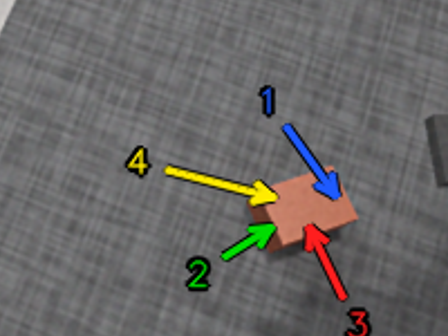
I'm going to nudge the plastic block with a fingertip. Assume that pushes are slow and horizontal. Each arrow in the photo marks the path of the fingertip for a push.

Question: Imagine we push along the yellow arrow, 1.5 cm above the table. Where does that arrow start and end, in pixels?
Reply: From (168, 170) to (272, 197)

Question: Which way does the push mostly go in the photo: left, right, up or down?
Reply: right

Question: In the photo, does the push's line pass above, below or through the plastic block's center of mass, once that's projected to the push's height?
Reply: Through it

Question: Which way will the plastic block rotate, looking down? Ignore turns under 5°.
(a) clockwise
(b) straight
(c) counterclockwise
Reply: b
